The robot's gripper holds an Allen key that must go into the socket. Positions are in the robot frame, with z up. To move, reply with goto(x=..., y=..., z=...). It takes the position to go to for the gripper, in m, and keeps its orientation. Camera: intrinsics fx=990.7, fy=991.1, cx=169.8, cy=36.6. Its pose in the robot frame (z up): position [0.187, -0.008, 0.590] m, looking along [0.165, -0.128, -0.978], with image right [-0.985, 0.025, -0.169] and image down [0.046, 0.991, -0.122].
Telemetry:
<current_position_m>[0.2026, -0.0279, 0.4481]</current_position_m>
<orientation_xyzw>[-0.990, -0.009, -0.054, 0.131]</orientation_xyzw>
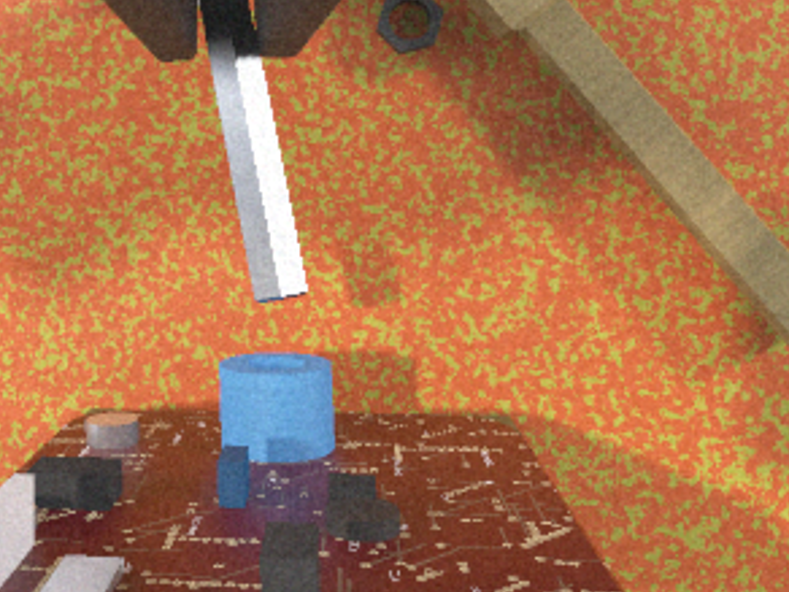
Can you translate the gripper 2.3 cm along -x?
goto(x=0.1796, y=-0.0279, z=0.4481)
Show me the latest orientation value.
[-0.990, -0.009, -0.054, 0.131]
